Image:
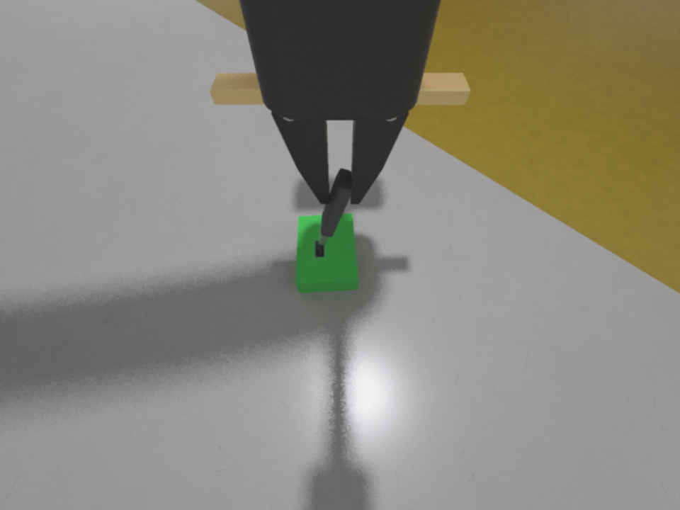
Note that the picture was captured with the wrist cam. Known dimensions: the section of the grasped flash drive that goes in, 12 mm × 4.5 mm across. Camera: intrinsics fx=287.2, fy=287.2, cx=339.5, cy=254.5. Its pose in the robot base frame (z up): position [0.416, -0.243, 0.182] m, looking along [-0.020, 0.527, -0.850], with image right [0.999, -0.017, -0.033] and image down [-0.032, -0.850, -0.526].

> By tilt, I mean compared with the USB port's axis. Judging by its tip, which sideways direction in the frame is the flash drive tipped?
Left
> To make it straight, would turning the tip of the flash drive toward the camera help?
No
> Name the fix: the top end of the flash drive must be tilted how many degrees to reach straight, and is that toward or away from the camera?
2 degrees toward the camera
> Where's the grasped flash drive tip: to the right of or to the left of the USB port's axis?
Right
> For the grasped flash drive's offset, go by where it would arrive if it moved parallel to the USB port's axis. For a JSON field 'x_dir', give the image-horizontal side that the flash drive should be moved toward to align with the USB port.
left
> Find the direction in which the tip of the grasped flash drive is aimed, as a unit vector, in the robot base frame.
[-0.33, -0.08, -0.94]
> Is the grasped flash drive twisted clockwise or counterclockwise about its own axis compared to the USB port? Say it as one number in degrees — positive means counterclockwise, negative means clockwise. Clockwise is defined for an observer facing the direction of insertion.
-3
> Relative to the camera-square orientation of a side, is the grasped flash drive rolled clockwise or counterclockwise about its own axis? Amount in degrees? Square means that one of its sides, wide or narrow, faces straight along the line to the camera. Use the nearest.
15° counterclockwise
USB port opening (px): x=319, y=248
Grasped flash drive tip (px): x=322, y=237
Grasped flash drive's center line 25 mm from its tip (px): x=332, y=211
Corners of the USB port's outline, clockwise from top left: x=315, y=241, x=323, y=241, x=323, y=256, x=315, y=256
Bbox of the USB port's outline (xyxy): [315, 241, 323, 256]
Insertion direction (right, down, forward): [0.03, 0.53, 0.85]
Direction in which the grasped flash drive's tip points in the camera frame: [-0.30, 0.58, 0.76]
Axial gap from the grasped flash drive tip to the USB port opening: 13.1 mm
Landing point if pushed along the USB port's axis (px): x=323, y=248
